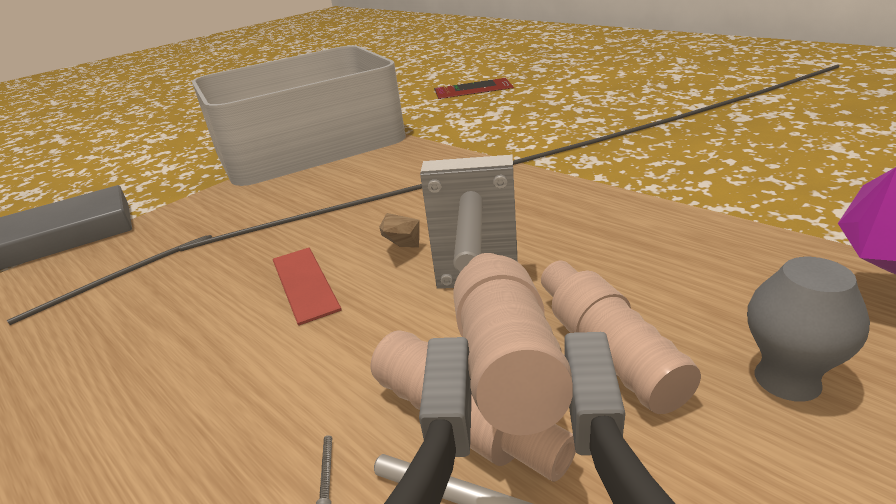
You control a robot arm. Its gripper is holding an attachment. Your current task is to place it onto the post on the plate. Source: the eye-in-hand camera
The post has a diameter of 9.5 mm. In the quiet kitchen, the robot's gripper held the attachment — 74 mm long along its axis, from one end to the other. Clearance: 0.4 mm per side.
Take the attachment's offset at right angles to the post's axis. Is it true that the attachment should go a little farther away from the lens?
Yes
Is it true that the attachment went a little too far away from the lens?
No
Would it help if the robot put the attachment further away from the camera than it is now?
Yes
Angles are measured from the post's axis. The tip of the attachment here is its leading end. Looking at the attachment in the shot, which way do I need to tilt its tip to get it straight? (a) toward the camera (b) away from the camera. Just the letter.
a
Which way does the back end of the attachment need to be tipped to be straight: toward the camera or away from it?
The back end needs to be tipped away from the camera.
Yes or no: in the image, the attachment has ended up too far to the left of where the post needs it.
No
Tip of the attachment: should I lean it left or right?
Right.
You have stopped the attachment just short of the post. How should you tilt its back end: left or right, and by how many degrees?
Left, 5.7°
